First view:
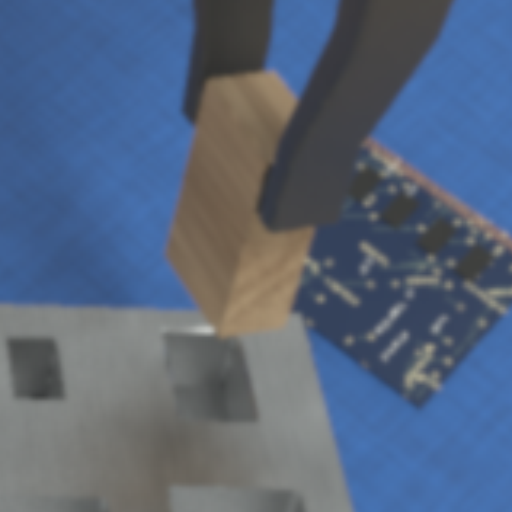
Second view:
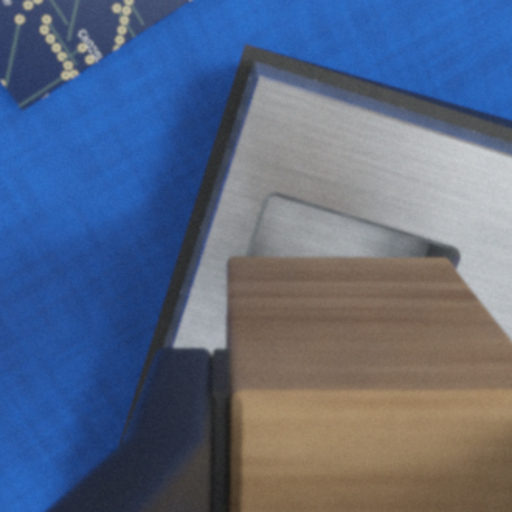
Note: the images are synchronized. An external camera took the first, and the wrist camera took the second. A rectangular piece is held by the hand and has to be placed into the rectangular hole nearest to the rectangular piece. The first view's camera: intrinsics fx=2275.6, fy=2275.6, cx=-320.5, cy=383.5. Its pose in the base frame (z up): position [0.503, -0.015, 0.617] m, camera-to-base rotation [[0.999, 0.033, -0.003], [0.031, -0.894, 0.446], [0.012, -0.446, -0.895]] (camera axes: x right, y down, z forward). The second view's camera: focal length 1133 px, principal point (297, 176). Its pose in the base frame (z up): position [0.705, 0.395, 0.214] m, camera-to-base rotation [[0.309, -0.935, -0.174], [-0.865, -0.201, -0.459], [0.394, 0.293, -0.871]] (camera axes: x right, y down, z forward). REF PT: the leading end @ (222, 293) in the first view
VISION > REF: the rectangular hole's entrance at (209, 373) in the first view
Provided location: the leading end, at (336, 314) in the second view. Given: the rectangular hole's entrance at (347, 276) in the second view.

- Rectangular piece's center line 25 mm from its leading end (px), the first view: (241, 223)
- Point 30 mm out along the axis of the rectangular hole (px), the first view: (228, 294)
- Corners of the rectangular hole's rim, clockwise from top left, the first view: (163, 329), (236, 331), (256, 420), (181, 417)
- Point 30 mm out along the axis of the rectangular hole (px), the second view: (366, 328)
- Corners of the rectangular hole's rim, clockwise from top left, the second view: (270, 195), (457, 252), (421, 353), (236, 299)
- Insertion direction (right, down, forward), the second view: [-0.06, -0.20, 0.98]
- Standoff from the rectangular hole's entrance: 26 mm
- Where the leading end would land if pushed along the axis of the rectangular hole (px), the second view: (323, 270)
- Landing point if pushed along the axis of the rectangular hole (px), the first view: (205, 362)
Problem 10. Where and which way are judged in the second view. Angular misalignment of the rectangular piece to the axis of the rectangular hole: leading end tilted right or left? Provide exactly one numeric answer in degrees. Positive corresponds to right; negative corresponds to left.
-1
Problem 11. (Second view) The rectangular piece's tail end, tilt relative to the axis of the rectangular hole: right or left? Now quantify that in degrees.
1° right
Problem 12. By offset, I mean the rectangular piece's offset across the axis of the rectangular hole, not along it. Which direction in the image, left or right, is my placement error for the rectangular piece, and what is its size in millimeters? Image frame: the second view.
Left, 4 mm
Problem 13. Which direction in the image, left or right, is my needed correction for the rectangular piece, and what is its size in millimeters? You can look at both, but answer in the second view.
Right, 4 mm
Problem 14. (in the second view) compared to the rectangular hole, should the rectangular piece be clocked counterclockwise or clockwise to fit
clockwise
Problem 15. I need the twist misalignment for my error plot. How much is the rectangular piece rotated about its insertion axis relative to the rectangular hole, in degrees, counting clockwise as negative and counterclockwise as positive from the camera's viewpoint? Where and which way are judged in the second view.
17°
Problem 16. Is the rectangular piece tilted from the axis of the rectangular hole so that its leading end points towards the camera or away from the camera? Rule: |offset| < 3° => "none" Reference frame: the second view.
none
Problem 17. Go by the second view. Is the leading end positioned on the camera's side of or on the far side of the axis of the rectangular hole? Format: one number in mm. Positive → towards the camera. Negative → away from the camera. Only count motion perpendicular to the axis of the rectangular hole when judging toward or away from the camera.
3
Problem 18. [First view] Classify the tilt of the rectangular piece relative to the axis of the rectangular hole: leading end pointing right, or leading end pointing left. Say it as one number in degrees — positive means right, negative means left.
-1
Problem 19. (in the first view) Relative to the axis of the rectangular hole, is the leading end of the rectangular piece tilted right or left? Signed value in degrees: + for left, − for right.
1
